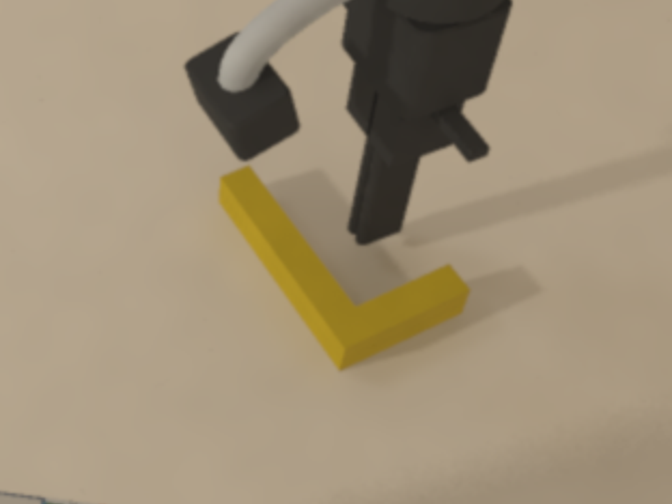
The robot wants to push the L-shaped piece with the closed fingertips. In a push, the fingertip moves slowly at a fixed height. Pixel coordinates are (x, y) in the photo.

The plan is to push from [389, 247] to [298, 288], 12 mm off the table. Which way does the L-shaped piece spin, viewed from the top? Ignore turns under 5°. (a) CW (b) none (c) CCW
b

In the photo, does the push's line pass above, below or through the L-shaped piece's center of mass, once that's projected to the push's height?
Through it

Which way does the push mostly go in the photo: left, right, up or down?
left
